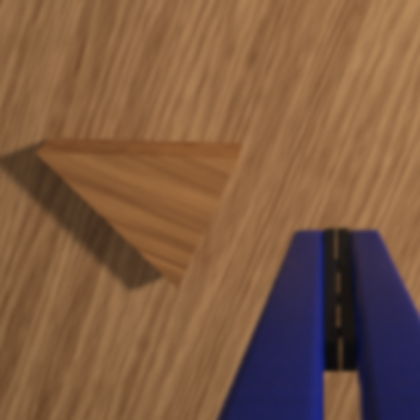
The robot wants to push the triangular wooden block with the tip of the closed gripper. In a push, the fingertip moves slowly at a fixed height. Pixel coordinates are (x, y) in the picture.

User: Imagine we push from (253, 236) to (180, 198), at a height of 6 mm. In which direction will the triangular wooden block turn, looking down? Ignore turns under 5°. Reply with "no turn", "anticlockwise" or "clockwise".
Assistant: no turn
